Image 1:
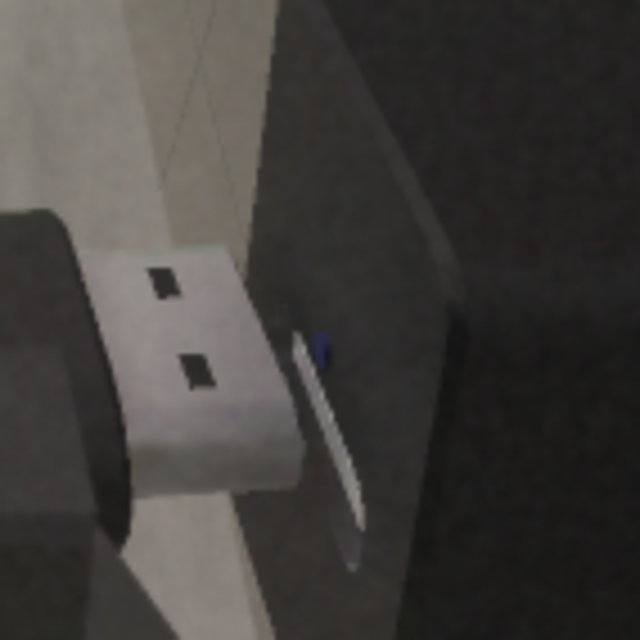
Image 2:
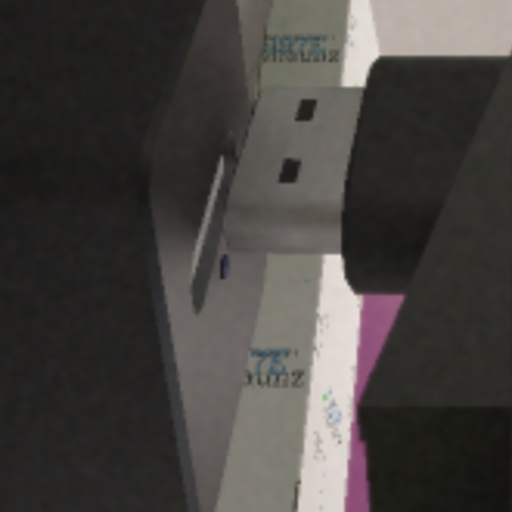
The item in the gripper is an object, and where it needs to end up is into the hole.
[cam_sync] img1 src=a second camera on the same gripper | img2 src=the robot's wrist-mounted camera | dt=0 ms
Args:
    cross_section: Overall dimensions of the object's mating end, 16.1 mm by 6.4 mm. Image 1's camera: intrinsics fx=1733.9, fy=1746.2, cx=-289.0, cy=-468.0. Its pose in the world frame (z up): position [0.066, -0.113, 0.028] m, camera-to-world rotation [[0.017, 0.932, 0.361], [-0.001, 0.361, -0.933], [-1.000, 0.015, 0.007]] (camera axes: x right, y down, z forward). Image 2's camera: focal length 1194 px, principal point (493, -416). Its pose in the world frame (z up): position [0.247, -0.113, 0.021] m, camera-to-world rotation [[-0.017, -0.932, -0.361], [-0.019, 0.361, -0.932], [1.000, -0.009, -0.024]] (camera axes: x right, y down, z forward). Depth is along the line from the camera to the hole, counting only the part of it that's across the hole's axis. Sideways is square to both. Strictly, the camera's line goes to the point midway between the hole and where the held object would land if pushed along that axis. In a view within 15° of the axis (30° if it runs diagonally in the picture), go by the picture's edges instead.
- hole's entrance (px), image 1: (314, 427)
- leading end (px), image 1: (258, 358)
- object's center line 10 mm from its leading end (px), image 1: (103, 369)
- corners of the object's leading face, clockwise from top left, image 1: (222, 226), (307, 427), (299, 507), (216, 300)
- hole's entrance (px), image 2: (215, 217)
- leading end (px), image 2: (247, 164)
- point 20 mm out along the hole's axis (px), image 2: (437, 218)
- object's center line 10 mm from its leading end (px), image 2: (352, 166)
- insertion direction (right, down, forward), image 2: [-1.00, 0.01, 0.02]
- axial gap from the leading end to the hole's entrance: 1.7 mm
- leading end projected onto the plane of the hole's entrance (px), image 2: (229, 164)
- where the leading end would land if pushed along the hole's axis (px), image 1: (285, 358)
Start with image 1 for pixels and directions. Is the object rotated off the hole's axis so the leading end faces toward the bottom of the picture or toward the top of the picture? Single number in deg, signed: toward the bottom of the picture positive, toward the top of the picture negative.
-3
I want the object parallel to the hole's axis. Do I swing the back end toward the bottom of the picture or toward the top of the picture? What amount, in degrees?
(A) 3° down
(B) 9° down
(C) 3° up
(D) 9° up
C
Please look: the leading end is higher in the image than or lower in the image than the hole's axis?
higher
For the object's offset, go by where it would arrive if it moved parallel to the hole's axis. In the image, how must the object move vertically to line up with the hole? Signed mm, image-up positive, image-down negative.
-3.8 mm
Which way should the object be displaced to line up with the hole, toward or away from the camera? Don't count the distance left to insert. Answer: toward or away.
toward
